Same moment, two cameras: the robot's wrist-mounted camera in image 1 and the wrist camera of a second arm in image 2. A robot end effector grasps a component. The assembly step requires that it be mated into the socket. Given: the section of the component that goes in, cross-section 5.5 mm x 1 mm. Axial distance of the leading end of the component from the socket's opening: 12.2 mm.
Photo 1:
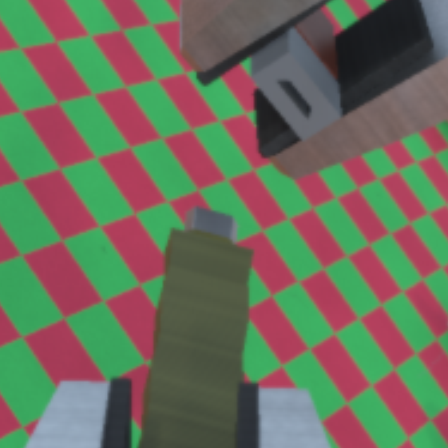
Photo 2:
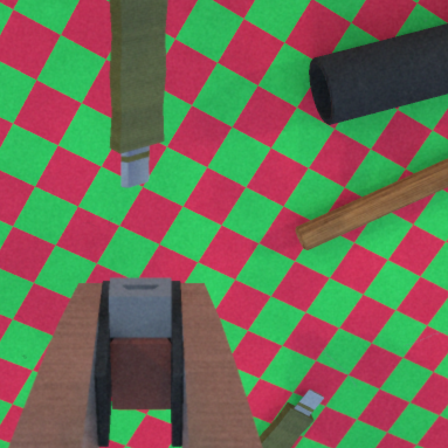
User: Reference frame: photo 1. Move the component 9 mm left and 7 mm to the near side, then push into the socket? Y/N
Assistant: No. That move goes the wrong way. Tilt the component's rear end 2° right, pivoting on its tip. Turn it 37° clockwise, as seen from its rear end. Move the component 9 mm right and 7 mm to the near side. Then push it straight in.
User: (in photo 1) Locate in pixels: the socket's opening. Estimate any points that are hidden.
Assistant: [296, 97]
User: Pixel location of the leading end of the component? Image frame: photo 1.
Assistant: [213, 214]
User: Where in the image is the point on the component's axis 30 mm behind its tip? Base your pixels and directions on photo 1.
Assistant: [193, 391]
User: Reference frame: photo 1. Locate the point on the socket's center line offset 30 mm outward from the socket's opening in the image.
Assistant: [302, 250]
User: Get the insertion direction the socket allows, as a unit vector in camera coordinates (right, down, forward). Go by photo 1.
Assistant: [0.03, -0.53, 0.85]
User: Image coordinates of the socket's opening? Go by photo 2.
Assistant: [140, 287]
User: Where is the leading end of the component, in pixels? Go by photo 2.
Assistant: [136, 183]
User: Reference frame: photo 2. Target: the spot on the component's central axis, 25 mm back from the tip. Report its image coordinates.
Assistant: [138, 29]
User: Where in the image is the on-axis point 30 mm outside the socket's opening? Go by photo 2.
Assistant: [138, 107]
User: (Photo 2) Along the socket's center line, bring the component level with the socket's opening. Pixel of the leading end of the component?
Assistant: [137, 248]
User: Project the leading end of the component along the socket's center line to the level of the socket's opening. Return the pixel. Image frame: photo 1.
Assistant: [215, 155]
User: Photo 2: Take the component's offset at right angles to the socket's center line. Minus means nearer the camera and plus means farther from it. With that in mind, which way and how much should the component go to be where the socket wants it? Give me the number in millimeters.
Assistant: -11 mm
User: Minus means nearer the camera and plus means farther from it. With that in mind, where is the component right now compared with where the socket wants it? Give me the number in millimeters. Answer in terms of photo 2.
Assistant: +11 mm
